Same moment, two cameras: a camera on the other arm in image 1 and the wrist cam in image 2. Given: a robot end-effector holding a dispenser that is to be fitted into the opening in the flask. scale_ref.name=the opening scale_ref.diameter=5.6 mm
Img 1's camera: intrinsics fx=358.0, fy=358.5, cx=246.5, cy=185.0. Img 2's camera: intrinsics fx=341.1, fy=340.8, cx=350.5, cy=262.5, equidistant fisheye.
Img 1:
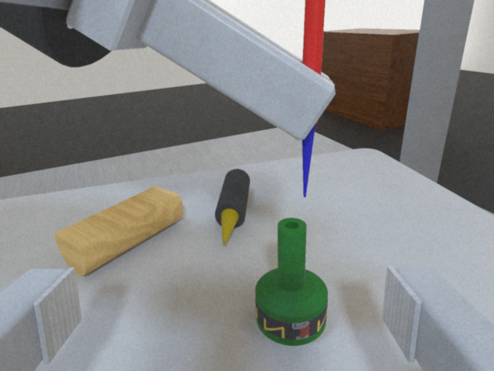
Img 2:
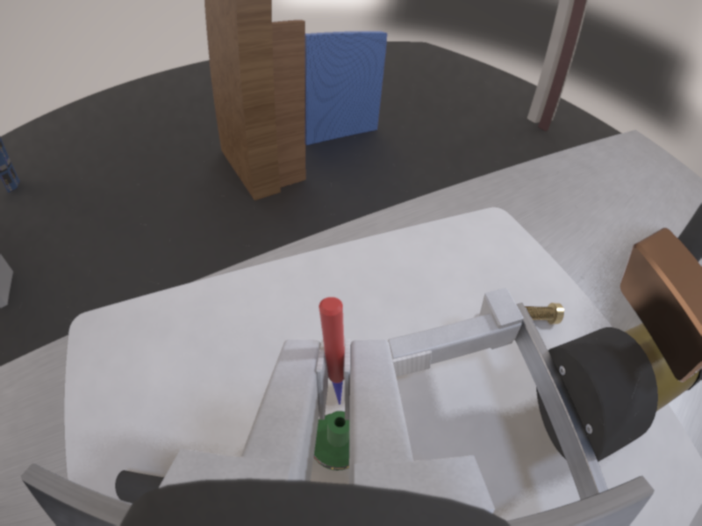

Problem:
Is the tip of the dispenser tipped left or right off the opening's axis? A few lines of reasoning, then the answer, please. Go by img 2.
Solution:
Tip at (339, 403)
50 mm back along its center line: (334, 349)
If it were straight, that would be at (344, 352)
The difference has a component of 10.3 px left
At about 3.08 px/mm, that's 10.3 / 3.08 = 3.3 mm
Its top leans asin(3.3 / 50) = 4° that way, so its tip points right
=> Right
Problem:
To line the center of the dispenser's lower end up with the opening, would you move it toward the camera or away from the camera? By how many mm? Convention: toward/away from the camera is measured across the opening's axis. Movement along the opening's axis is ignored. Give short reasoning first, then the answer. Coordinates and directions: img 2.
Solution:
Img 2: tip at (339, 403), opening at (339, 422)
Img 1: tip at (304, 196), opening at (291, 225)
Let g be the gap along the axis, d the offset away from img 2's camera, and s the offset to the right in img 2
s ≈ -1.0 mm
In img 2 it looks 8.4 mm out along the axis: 0.29 g + 0.96 d + 0.01 s = 8.4
In img 1 it looks 11.4 mm out along the axis: 0.85 g - 0.06 d - 0.53 s = 11.4
Solving: g = 13.1 mm, d = 4.8 mm
=> Toward, 4.8 mm
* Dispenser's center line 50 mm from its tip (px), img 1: (311, 64)
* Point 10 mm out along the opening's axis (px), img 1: (292, 204)
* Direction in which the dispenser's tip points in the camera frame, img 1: [0.01, 0.92, 0.38]
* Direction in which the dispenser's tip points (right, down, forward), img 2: [0.01, 0.70, 0.71]
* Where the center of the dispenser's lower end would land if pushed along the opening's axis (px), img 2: (338, 412)
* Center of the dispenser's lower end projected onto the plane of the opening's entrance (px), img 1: (303, 225)
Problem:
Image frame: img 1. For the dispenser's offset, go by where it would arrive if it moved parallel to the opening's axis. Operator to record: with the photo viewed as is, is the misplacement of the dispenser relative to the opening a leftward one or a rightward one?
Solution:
Rightward
